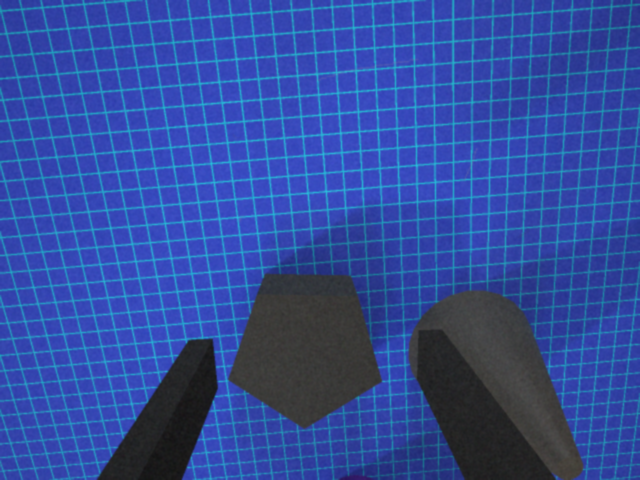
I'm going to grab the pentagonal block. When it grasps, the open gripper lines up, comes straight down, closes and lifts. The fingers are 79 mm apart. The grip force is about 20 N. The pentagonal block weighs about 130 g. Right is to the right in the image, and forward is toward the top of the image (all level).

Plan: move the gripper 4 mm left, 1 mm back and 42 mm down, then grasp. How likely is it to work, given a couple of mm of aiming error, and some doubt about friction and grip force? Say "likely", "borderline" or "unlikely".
borderline
